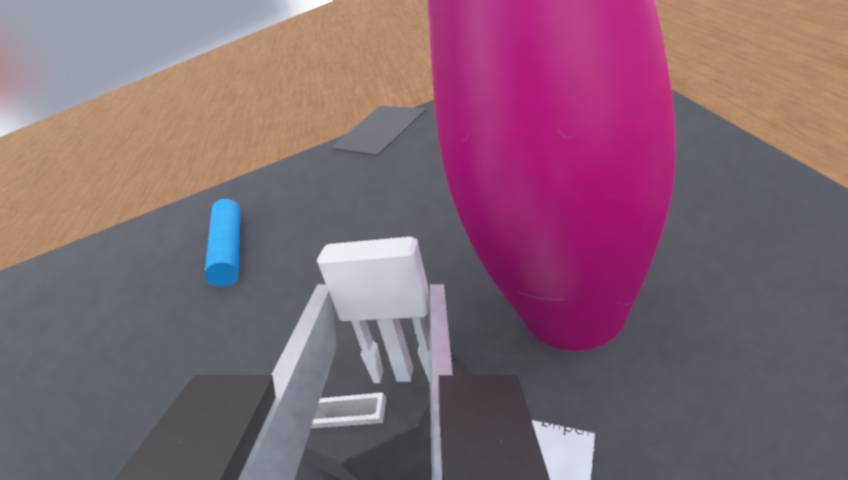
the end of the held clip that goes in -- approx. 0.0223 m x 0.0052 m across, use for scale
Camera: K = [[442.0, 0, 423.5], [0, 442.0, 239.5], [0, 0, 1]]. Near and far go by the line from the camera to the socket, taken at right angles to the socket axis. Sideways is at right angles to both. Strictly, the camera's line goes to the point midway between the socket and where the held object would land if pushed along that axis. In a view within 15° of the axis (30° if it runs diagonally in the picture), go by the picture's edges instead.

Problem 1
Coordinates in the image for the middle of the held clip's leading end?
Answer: [405, 375]
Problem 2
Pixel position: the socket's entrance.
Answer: [343, 408]
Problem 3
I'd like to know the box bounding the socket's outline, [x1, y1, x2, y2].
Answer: [309, 396, 378, 419]
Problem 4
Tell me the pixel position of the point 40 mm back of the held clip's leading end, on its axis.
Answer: [374, 275]
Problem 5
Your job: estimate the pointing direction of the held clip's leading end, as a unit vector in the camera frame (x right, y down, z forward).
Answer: [0.19, 0.84, 0.51]
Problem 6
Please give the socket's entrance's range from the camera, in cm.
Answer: 15.2 cm
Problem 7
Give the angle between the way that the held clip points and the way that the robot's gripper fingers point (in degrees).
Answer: 79°
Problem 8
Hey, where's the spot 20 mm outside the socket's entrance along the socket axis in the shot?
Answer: [314, 376]
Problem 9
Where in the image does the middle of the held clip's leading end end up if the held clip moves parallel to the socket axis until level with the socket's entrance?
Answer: [407, 378]
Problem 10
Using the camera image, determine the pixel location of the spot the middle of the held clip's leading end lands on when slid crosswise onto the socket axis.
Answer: [341, 405]
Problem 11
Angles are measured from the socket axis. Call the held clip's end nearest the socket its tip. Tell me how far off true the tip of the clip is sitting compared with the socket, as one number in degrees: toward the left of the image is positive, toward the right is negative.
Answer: 11°
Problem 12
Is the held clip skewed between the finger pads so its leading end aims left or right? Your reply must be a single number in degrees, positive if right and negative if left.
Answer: 11
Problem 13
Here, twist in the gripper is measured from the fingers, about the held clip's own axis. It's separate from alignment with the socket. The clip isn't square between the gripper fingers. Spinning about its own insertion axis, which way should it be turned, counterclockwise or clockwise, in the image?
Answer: counterclockwise
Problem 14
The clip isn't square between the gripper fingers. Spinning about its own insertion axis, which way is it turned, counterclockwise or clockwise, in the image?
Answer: clockwise
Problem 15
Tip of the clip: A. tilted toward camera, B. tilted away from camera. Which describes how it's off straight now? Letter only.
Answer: A
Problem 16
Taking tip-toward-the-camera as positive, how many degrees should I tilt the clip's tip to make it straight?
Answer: -5 degrees
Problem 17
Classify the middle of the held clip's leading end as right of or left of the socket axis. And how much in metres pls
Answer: right, 0.0208 m
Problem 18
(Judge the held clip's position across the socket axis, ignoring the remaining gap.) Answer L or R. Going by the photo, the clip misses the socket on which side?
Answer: R
